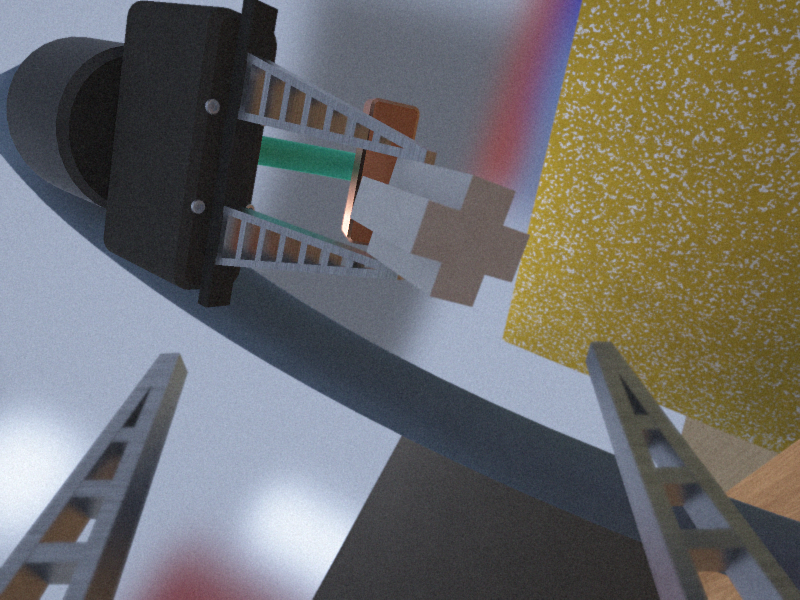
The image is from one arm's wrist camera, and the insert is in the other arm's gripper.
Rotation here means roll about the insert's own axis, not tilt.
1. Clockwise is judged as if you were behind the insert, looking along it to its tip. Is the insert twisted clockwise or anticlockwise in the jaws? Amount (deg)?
6° anticlockwise
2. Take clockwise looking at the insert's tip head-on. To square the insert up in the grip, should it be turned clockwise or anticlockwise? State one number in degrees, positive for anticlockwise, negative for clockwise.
6
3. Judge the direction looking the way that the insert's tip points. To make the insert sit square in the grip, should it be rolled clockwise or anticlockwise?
Clockwise
